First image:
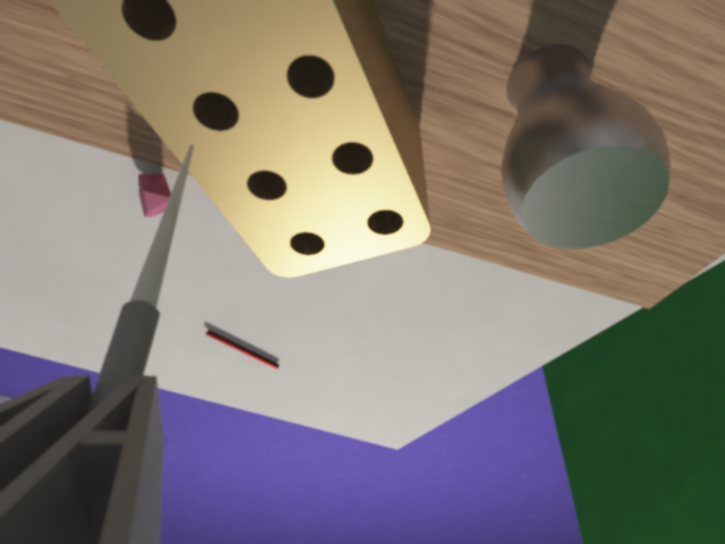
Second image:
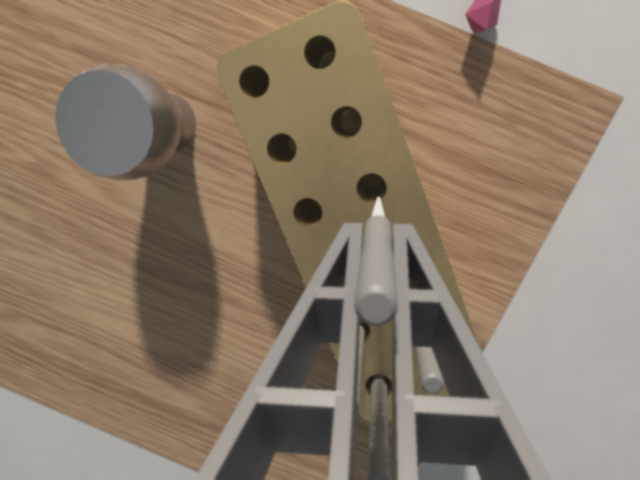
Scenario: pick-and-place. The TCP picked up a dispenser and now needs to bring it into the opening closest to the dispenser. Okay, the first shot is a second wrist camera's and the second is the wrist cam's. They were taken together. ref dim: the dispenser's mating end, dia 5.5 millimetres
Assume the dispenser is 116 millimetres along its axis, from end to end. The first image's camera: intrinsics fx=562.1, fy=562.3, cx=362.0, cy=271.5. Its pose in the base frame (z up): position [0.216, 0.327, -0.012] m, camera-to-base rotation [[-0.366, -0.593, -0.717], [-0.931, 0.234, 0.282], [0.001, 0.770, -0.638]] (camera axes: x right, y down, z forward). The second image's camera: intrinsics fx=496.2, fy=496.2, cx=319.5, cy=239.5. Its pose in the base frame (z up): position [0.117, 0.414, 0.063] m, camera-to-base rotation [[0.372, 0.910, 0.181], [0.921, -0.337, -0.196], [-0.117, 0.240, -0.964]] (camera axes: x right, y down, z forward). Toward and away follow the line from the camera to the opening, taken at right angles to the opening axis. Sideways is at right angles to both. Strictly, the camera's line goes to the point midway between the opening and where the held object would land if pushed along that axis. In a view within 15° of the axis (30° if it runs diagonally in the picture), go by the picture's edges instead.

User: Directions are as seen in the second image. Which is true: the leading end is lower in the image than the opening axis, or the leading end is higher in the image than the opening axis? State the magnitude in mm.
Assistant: 2 mm lower
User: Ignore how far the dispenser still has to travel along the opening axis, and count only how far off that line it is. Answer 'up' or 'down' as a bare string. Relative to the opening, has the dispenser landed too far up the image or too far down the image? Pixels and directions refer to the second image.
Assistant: down
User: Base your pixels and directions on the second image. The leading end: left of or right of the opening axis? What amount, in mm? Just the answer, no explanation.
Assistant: 3 mm right
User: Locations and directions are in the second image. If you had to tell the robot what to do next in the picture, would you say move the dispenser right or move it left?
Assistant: I'd say move it left.
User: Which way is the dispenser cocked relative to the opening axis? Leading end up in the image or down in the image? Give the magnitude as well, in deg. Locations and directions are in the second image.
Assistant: 0°
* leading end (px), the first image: [191, 145]
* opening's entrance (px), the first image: [216, 112]
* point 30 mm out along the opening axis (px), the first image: [196, 182]
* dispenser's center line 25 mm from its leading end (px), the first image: [171, 212]
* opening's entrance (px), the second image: [371, 188]
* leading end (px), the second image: [378, 198]
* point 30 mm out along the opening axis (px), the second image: [370, 199]
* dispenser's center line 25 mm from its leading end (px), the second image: [378, 210]
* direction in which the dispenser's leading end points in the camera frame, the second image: [0.12, -0.24, 0.96]
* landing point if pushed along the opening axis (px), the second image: [378, 192]
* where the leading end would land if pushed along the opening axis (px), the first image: [203, 107]
